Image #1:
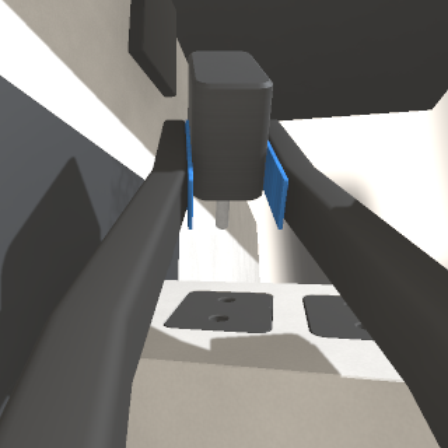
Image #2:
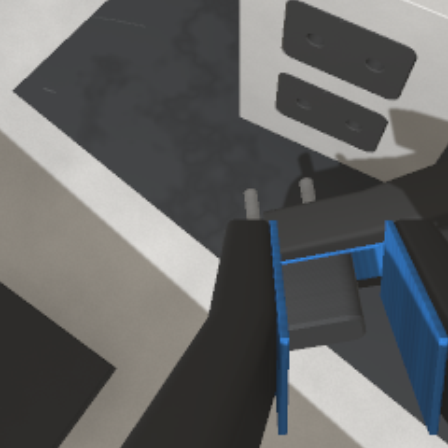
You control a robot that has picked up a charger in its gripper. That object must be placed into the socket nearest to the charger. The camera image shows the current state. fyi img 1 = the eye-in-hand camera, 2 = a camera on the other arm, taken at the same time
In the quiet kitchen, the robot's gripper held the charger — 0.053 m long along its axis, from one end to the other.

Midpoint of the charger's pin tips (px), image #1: [218, 208]
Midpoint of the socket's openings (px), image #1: [223, 308]
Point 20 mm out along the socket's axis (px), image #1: [219, 244]
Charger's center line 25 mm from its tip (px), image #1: [221, 146]
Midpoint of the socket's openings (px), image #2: [328, 114]
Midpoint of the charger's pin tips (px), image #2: [277, 185]
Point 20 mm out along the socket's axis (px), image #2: [304, 162]
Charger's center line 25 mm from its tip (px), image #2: [287, 253]
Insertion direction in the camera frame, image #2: [0.45, -0.84, 0.31]
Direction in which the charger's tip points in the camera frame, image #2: [-0.10, -0.86, 0.49]
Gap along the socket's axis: 31.4 mm
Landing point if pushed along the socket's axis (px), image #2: [316, 110]
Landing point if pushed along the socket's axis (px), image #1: [224, 303]
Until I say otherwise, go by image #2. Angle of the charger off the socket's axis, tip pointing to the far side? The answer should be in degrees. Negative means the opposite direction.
15
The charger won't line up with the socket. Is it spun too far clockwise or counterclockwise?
It's spun 14° too far counterclockwise.
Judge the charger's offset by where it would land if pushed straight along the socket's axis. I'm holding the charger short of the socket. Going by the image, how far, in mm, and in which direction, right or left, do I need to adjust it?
4.4 mm, right
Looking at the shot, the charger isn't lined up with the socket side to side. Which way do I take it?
Right
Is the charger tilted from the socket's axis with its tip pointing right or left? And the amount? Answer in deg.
30 degrees left
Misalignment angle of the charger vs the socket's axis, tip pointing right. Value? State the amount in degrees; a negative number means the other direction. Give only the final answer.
-30
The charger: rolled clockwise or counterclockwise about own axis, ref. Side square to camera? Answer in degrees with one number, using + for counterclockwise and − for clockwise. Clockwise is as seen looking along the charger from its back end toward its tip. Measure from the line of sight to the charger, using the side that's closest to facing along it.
6
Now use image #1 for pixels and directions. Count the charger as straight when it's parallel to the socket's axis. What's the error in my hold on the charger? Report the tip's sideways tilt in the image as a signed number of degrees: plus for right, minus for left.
-5°
